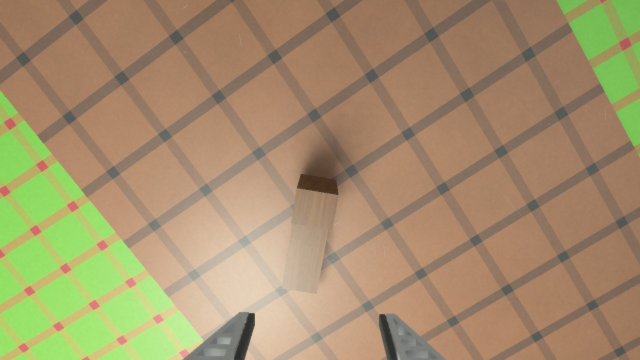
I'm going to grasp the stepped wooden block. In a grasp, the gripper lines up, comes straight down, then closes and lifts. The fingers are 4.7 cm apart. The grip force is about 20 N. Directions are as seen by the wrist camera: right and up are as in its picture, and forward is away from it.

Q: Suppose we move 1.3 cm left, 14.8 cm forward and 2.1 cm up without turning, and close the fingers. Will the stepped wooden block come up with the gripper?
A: No
